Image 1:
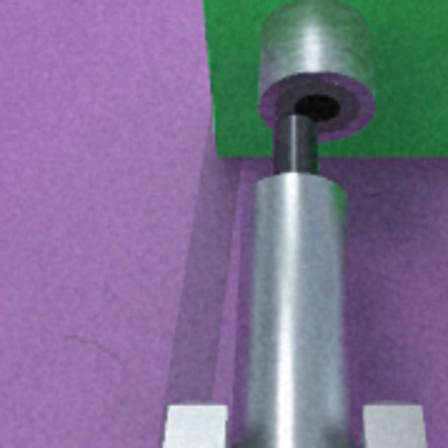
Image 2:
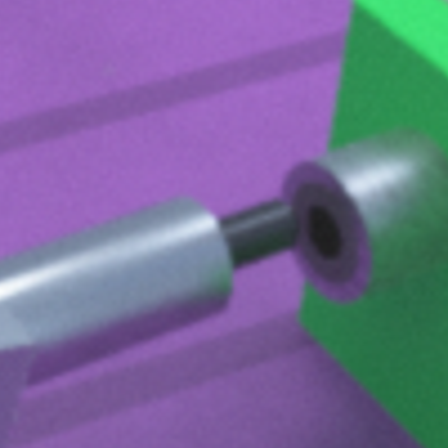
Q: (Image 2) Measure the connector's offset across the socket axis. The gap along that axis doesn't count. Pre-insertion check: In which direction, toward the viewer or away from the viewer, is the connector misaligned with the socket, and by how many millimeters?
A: Away from the viewer, 1.5 mm
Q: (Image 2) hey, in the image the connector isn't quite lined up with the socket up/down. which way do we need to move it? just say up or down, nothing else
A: down
